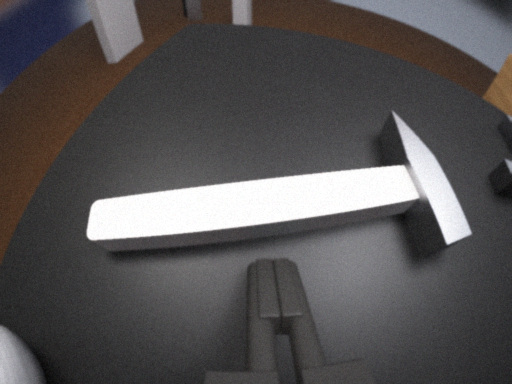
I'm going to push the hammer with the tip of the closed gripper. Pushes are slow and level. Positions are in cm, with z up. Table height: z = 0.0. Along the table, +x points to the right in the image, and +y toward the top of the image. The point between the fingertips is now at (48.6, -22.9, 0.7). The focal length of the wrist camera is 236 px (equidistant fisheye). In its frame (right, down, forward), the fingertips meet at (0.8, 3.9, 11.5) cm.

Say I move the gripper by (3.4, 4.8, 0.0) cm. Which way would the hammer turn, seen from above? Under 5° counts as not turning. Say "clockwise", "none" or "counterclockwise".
clockwise

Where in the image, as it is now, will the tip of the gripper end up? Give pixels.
(325, 188)

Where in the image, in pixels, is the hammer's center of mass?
(409, 191)

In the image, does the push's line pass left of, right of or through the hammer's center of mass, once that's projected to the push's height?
Left of it
